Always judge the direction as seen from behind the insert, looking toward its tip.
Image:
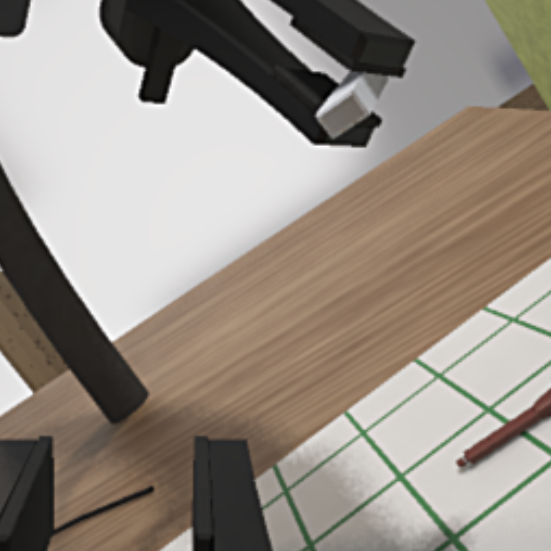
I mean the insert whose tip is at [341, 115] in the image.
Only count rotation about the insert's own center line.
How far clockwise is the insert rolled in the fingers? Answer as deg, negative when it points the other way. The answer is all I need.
-31.3

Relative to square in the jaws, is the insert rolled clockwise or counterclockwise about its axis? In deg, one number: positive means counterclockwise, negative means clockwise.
31.3
